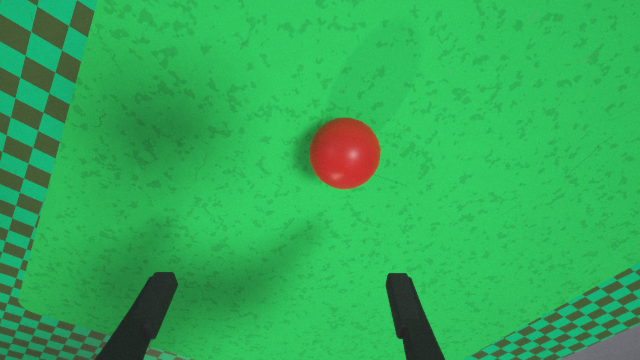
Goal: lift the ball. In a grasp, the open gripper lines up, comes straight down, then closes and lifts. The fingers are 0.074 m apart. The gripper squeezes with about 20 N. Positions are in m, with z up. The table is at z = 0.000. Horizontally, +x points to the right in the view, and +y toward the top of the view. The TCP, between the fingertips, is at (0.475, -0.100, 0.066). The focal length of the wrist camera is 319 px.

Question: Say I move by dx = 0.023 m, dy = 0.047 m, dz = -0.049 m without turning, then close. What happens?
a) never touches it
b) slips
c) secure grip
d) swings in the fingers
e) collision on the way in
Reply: a

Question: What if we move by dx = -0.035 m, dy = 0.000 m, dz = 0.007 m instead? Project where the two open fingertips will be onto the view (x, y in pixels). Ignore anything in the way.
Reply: (64, 295) and (287, 296)
